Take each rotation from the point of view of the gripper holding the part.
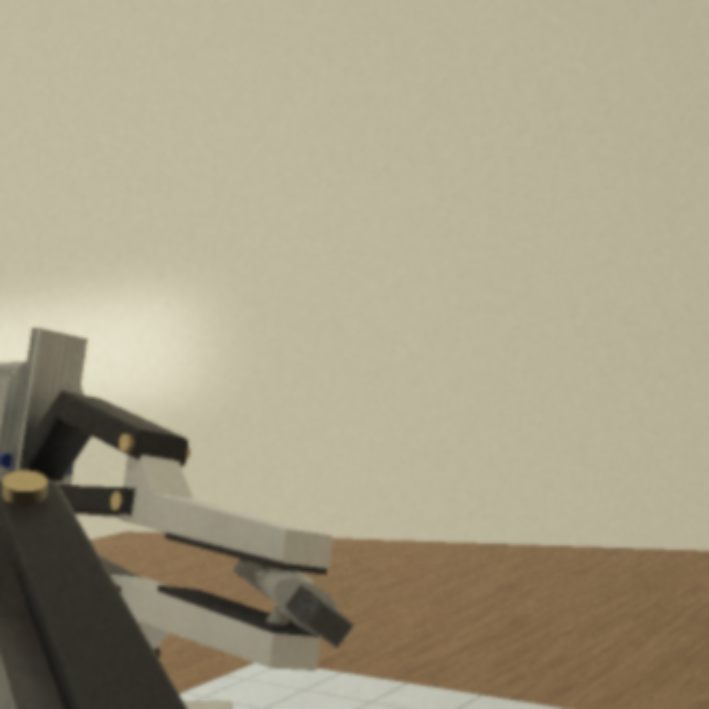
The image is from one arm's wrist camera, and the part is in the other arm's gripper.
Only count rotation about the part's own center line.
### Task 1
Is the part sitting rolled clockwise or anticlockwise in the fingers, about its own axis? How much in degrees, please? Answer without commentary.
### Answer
anticlockwise, 27.1 degrees
